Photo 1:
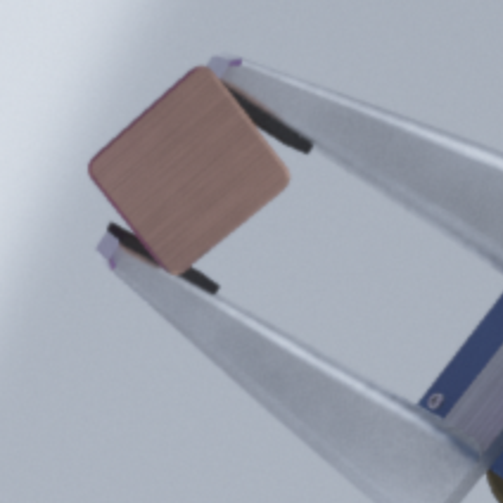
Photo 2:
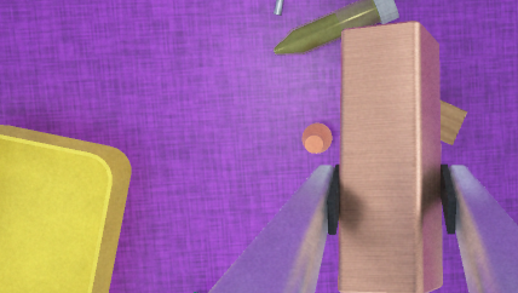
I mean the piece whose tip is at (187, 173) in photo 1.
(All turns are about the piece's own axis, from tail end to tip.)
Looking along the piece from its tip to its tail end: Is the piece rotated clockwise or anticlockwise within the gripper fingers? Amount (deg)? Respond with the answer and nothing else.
clockwise, 19°
